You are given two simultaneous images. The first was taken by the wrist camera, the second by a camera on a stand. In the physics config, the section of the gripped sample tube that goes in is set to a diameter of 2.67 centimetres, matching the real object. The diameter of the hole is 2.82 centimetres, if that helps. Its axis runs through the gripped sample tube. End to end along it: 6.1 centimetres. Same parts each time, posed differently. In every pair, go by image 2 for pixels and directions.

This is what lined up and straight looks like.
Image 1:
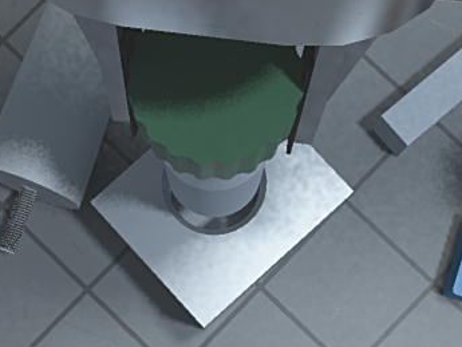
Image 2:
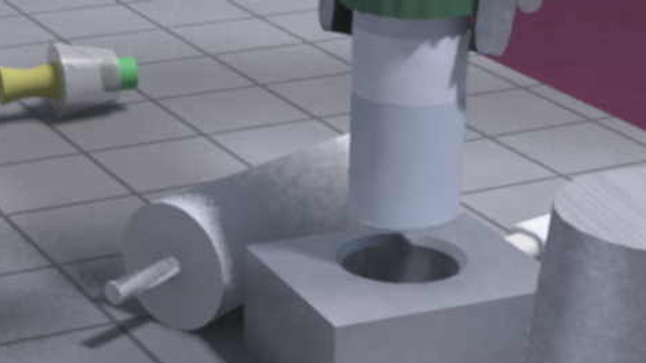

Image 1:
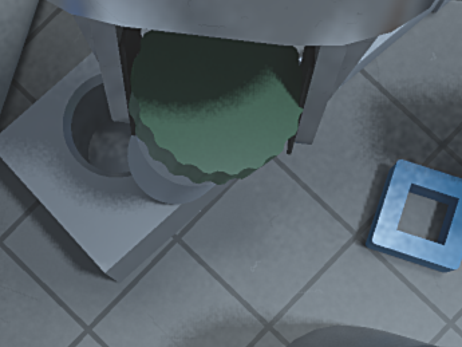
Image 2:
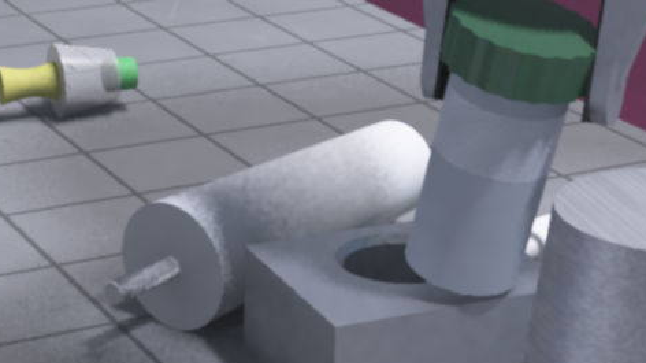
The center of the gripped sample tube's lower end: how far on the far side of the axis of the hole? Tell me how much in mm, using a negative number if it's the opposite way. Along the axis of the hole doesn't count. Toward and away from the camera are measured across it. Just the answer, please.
-15
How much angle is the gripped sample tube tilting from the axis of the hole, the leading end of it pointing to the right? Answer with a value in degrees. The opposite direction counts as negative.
-10
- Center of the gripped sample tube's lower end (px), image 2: [460, 267]
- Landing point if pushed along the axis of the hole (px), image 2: [459, 285]

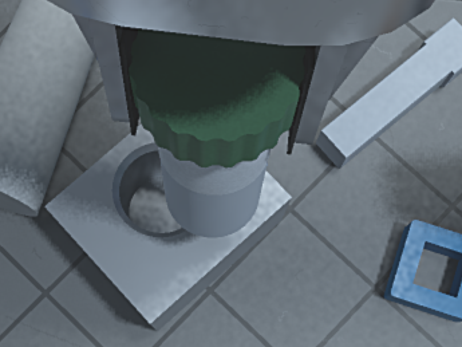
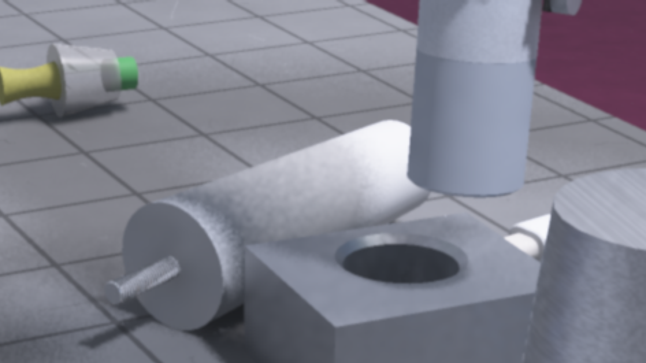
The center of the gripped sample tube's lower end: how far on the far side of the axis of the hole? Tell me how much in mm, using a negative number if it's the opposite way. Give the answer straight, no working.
-13
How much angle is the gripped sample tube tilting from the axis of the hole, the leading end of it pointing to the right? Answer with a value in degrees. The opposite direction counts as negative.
-2
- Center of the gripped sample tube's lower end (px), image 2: [464, 183]
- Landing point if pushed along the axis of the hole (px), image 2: [459, 281]
